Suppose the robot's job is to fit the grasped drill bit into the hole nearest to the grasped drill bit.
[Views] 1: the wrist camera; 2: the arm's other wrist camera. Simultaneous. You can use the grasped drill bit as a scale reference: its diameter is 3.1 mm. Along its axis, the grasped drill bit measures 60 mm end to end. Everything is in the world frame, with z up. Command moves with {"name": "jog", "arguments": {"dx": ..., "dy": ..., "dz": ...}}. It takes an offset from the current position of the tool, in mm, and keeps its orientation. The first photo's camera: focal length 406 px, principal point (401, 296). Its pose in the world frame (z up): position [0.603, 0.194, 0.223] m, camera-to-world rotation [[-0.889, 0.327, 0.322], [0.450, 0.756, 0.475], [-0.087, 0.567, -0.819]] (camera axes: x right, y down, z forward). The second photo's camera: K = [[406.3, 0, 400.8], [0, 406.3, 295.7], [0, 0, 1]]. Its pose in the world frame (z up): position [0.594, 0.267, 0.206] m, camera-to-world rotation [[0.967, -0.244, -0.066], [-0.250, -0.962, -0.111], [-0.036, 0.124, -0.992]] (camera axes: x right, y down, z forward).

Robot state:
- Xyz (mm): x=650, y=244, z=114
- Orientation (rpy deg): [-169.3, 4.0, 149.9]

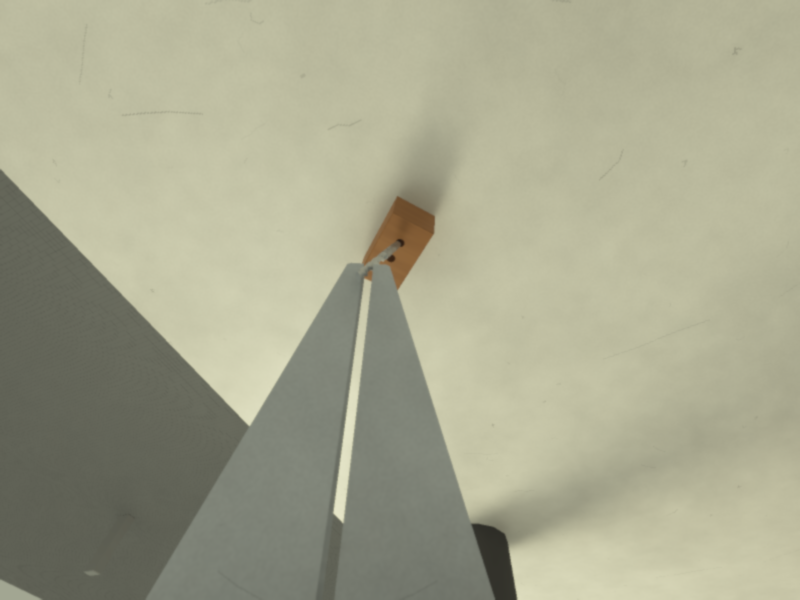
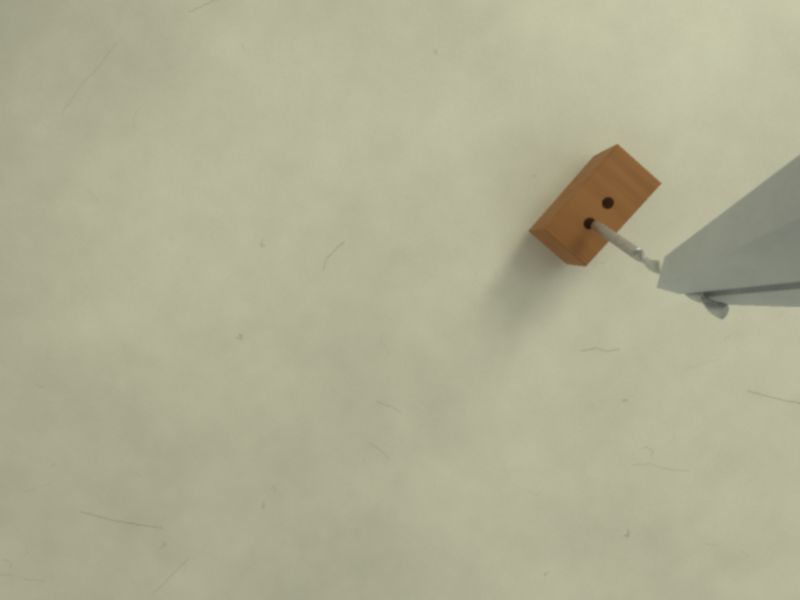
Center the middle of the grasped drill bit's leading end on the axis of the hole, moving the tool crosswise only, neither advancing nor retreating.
{"name": "jog", "arguments": {"dx": -1, "dy": 1, "dz": 0}}
